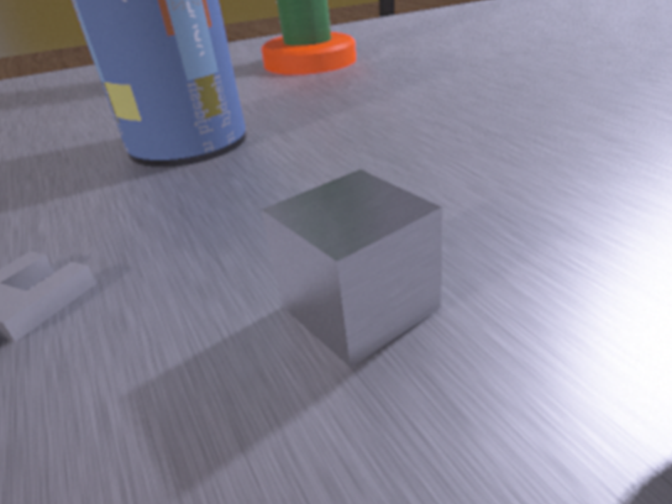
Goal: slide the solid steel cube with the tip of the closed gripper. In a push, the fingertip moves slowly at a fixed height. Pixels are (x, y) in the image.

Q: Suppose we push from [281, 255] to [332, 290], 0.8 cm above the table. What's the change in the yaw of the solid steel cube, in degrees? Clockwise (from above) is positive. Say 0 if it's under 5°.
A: -19
